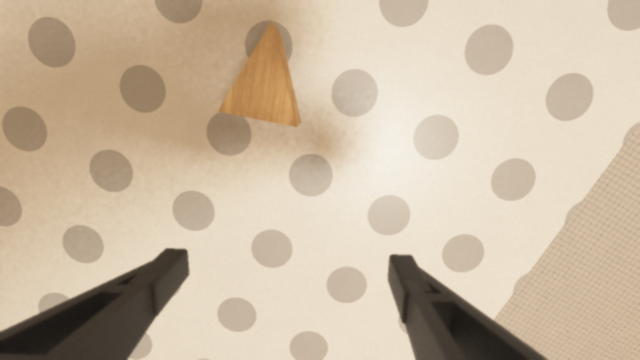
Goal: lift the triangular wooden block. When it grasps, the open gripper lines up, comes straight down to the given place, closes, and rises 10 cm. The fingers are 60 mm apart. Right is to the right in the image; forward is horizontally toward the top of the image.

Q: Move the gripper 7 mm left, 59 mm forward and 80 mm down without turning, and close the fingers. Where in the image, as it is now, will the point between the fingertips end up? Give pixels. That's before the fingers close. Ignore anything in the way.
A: (289, 77)

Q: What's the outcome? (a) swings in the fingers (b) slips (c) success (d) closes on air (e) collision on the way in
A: c

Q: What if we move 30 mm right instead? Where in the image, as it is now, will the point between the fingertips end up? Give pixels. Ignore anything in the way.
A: (386, 265)

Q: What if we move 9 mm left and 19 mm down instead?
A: (269, 240)
